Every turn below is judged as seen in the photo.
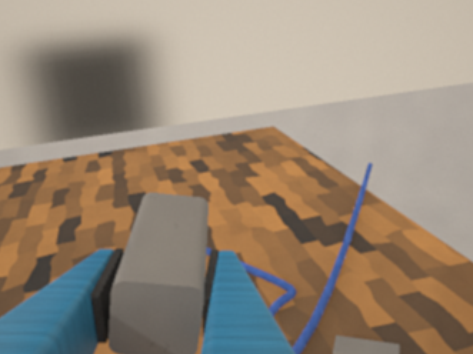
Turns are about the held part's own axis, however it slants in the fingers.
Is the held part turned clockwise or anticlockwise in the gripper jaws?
clockwise
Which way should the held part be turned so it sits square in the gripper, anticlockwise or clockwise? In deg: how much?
anticlockwise, 8.5°
